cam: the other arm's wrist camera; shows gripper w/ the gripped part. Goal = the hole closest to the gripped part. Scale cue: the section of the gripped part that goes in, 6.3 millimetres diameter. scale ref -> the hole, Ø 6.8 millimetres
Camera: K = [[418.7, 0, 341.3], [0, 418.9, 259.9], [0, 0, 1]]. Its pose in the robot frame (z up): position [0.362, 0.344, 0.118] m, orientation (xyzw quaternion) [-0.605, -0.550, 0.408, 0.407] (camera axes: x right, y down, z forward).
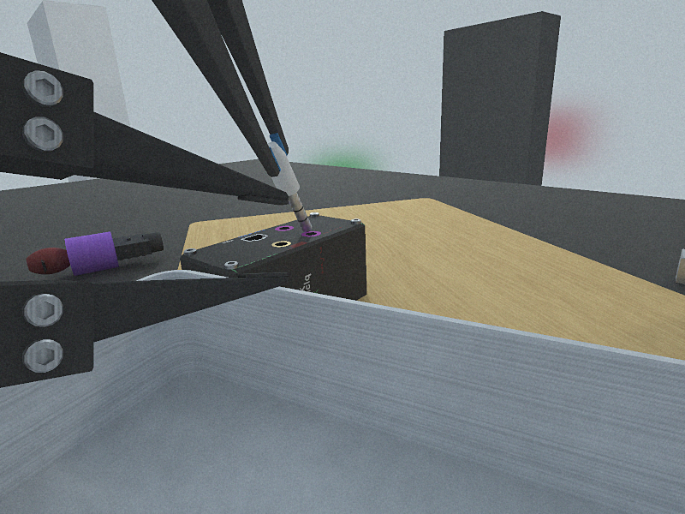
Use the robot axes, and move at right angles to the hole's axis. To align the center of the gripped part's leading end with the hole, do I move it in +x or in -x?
+x
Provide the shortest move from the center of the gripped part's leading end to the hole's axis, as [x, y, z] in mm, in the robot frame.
[5.5, 2.0, 0.0]
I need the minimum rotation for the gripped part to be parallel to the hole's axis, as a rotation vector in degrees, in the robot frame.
[-16, -22, 0]
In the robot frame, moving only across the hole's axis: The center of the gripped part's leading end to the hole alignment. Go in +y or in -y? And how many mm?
+y, 2.0 mm
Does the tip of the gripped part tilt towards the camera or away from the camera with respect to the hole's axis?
Away
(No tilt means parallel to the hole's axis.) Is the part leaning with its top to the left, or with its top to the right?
Top to the left
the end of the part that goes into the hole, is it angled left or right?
right
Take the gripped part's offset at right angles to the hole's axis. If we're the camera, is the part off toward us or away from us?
away from us
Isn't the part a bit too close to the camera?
No
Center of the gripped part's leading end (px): [307, 229]
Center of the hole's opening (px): [311, 233]
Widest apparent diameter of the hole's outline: 11 px
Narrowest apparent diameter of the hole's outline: 3 px
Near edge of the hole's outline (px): [311, 235]
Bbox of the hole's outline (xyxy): [305, 232, 316, 235]
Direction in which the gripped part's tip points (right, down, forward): [0.29, 0.69, 0.66]
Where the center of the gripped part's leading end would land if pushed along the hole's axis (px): [308, 231]
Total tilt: 27 deg
